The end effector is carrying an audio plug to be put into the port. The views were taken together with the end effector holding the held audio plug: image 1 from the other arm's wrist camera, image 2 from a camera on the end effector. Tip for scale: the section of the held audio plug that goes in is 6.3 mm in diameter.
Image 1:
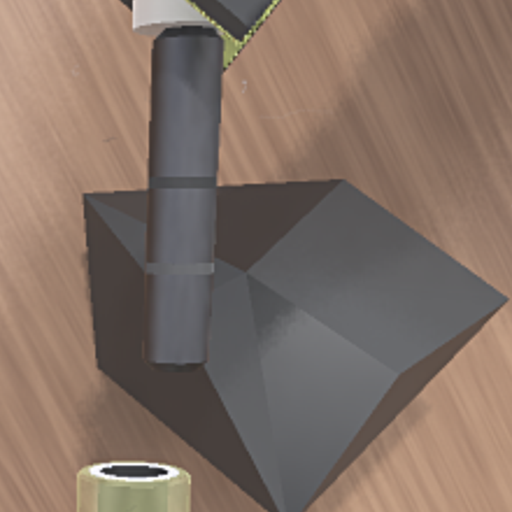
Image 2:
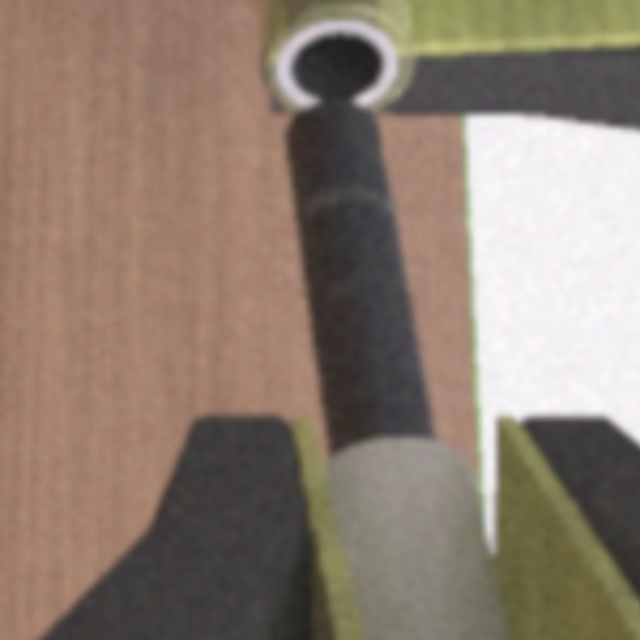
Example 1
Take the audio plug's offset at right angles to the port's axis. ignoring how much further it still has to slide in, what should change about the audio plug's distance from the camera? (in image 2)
make it farther
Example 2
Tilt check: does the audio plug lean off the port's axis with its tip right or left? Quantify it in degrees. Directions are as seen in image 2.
left, 2.4°
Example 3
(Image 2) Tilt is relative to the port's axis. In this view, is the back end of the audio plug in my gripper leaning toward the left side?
No
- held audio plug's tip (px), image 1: [175, 369]
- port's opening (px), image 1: [133, 471]
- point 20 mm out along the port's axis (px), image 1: [139, 259]
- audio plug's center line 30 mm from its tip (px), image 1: [188, 29]
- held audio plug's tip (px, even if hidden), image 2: [330, 124]
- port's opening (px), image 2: [337, 67]
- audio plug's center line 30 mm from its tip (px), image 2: [389, 492]
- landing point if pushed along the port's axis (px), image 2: [320, 27]
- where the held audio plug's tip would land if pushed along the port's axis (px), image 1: [171, 469]
